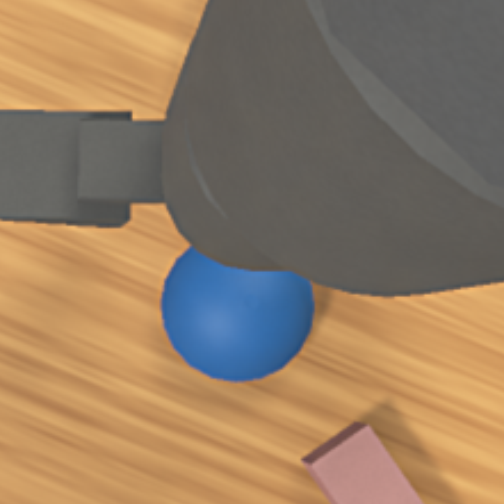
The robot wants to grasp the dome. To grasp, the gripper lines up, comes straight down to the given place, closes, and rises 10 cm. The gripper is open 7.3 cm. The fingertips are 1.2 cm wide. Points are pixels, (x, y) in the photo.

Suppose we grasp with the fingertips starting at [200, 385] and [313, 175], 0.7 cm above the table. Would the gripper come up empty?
No.
